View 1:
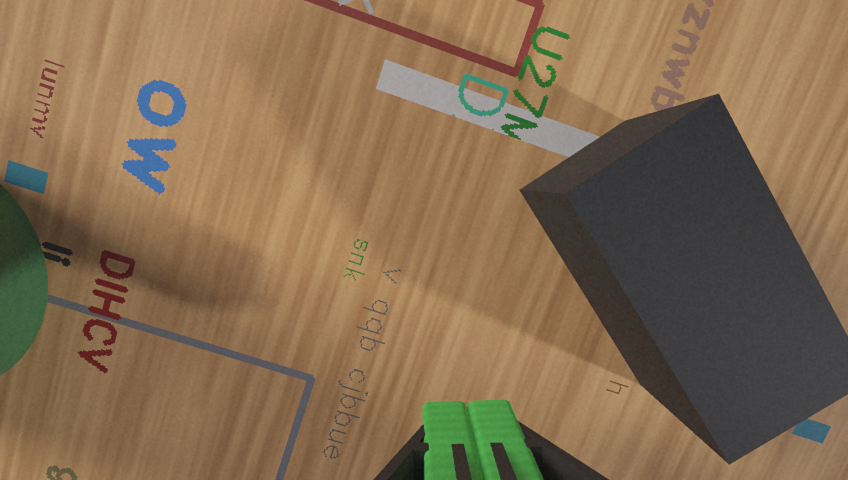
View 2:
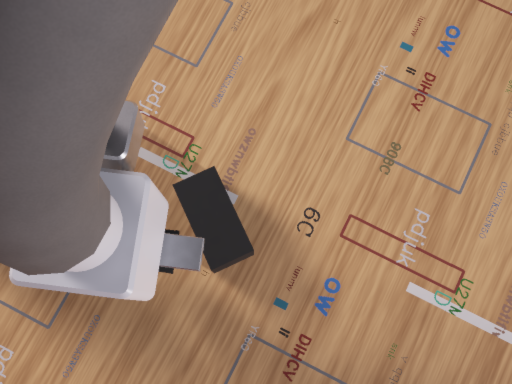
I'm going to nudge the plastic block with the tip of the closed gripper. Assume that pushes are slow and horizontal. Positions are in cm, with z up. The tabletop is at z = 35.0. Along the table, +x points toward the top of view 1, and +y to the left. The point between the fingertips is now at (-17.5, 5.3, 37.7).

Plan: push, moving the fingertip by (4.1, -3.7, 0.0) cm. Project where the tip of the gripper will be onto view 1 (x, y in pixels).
(651, 239)

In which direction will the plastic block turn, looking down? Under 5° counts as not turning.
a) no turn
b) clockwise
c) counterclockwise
b

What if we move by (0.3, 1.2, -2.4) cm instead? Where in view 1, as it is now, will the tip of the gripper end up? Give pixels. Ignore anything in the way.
(410, 372)
